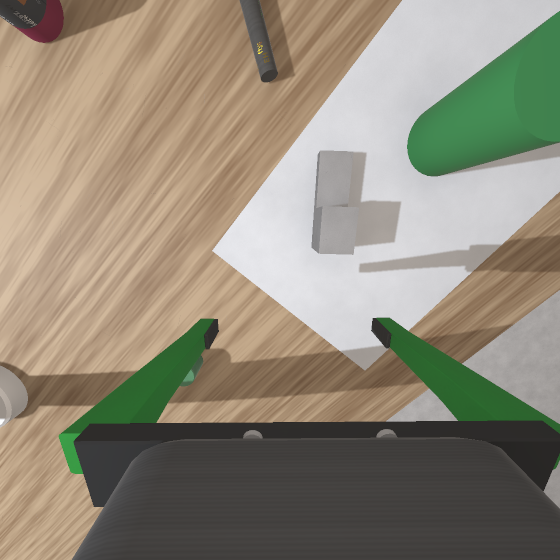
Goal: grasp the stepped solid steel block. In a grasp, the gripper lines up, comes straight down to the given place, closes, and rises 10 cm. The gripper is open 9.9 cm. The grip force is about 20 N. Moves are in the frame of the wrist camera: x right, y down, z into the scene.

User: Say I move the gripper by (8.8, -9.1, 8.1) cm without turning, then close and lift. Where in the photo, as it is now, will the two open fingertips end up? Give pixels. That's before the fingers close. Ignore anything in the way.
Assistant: (327, 218) and (425, 218)

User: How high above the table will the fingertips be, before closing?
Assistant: 1.2 cm

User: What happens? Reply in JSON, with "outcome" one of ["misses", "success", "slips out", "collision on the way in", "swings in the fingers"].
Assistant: {"outcome": "collision on the way in"}

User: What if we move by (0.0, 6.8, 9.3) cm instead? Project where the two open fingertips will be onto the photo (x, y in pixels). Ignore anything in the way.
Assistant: (242, 371) and (335, 370)

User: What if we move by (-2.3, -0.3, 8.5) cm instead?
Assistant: (219, 305) and (315, 305)

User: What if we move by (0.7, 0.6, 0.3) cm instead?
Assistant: (230, 333) and (380, 332)

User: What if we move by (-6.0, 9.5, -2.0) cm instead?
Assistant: (101, 503) and (279, 502)

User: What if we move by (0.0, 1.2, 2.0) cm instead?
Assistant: (226, 336) and (360, 335)

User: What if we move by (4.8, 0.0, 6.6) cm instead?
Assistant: (288, 310) and (393, 310)

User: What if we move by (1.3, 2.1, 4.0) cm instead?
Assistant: (247, 340) and (367, 340)
